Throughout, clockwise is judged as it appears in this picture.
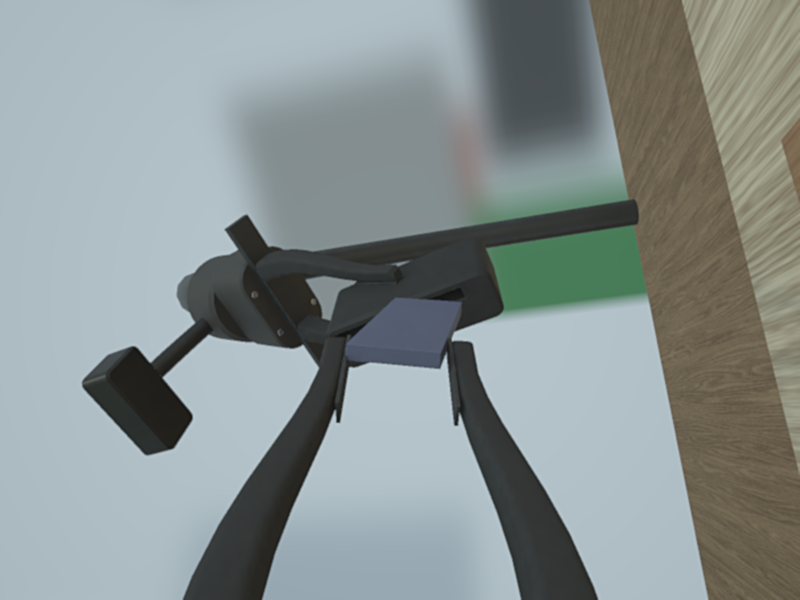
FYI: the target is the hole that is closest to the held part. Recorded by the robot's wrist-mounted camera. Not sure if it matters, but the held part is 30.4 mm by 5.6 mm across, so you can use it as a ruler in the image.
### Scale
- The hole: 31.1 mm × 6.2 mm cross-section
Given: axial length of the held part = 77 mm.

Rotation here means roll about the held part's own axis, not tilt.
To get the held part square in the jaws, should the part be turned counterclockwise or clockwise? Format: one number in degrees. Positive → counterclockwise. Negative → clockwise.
0
